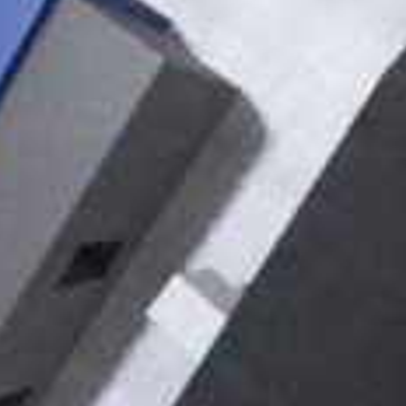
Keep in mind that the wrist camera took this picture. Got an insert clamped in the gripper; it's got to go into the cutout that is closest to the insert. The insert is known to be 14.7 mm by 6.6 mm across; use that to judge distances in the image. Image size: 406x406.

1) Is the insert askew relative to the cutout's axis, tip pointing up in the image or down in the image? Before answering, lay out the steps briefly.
Tip at (180, 289)
10 mm back along its center line: (235, 338)
If it were straight, that would be at (238, 334)
The difference has a component of 4.6 px down in the image
At about 7.58 px/mm, that's 4.6 / 7.58 = 0.6 mm
Its tail end leans asin(0.6 / 10) = 3° that way, so its tip points up in the image
Answer: up
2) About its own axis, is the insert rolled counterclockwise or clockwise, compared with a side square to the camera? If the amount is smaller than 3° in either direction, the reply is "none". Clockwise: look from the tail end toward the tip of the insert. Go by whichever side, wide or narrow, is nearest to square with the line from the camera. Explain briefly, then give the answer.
Across its tip, its midline runs from (165, 307) to (194, 270)
Square to the camera, that would run from (163, 307) to (196, 270)
So it's rolled about 16° counterclockwise
Answer: counterclockwise
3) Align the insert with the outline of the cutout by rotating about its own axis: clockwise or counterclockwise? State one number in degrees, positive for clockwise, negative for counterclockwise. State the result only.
-1
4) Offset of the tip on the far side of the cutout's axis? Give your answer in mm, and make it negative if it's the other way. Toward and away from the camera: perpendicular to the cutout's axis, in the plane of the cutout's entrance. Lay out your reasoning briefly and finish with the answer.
Tip at (180, 289), cutout at (92, 263)
Gap along the axis ≈ 13.1 mm
Pushed straight in, it lands at (106, 232)
Its miss has a component of 8.4 px towards the camera
Scale that way ≈ 2.25 px/mm
Offset = 8.4 / 2.25 = 3.7 mm
Answer: -3.7
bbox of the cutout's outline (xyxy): [54, 240, 127, 289]
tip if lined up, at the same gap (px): (164, 319)
